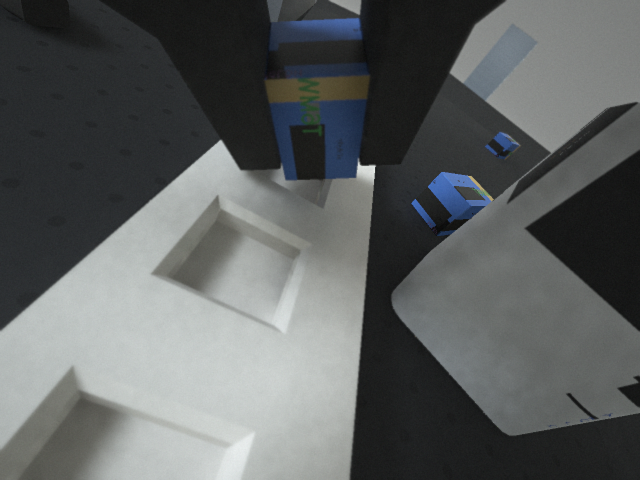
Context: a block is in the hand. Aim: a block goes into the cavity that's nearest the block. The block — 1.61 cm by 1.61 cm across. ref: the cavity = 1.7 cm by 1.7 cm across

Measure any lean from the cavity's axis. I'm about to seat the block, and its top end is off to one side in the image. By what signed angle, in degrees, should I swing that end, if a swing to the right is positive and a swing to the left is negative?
23°
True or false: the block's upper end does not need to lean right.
false
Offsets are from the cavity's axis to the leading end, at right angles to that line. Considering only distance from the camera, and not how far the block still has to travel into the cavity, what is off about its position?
It is too far from the camera
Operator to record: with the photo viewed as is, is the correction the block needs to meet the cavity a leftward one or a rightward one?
Leftward
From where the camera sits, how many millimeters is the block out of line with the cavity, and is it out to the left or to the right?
3.5 mm, to the right
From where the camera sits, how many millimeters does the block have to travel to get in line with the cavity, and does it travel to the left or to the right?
3.5 mm, to the left
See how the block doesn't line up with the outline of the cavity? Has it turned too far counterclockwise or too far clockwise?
counterclockwise
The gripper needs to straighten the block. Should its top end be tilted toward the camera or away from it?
away
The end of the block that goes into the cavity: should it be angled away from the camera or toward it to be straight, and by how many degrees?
Toward the camera, 24°
